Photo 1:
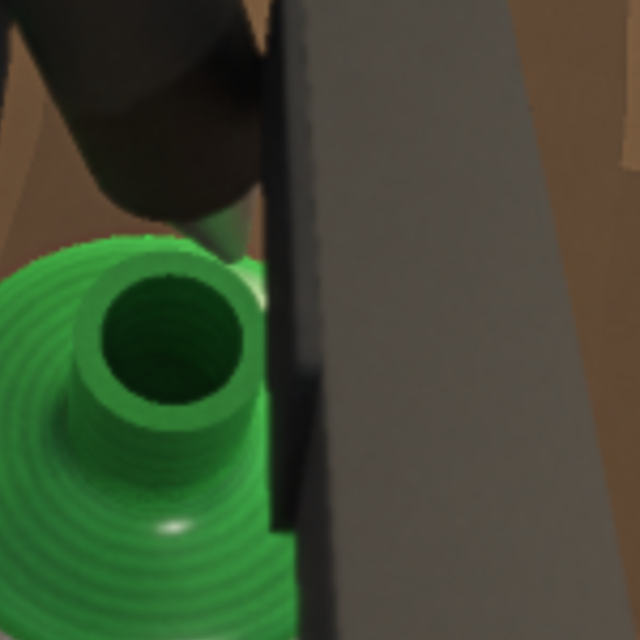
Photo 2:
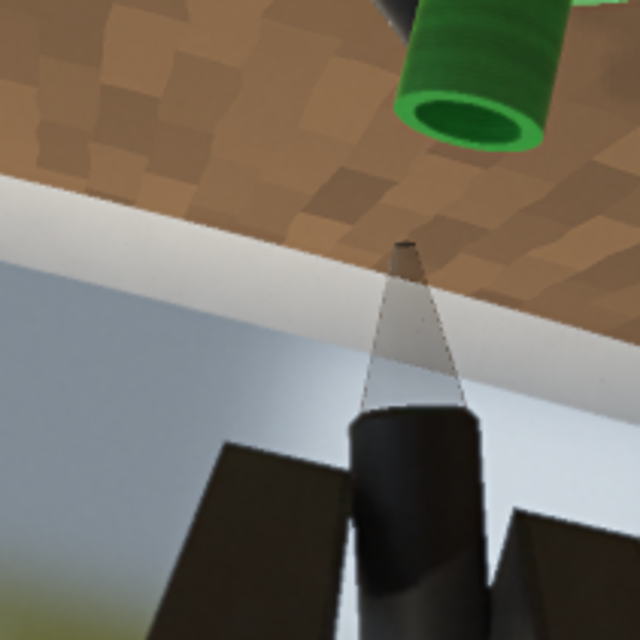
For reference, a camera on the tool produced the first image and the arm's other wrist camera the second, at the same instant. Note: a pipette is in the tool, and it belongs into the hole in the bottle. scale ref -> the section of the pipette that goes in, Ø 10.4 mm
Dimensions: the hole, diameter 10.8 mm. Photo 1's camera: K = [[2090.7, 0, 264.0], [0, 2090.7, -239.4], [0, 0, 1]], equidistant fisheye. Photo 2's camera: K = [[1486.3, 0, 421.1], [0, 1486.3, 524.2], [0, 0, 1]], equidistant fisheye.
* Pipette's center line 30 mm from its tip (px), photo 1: (139, 30)
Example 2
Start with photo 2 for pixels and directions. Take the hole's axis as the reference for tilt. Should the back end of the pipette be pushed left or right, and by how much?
Left, 16°
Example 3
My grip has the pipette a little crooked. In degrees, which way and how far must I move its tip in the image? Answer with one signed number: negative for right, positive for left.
-16°
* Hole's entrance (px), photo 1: (171, 339)
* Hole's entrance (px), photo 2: (468, 122)
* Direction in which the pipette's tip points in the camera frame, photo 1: [0.17, 0.62, 0.77]
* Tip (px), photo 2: (404, 244)
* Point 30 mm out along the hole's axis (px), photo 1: (203, 156)
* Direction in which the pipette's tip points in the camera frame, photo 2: [-0.05, -1.00, 0.05]
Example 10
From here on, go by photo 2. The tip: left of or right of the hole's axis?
Left
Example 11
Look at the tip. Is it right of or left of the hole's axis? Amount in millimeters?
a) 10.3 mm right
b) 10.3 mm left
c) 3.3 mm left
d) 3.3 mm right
c
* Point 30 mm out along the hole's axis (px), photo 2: (400, 419)
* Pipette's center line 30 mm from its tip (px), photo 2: (421, 556)
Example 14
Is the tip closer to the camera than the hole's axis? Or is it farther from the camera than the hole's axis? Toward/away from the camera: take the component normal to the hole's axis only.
Farther
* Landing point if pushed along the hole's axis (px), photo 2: (433, 119)
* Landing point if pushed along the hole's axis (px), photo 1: (216, 323)
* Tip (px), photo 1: (232, 251)
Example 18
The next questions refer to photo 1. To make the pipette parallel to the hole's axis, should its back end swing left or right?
Right
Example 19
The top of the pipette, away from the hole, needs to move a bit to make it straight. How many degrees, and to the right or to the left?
15° to the right
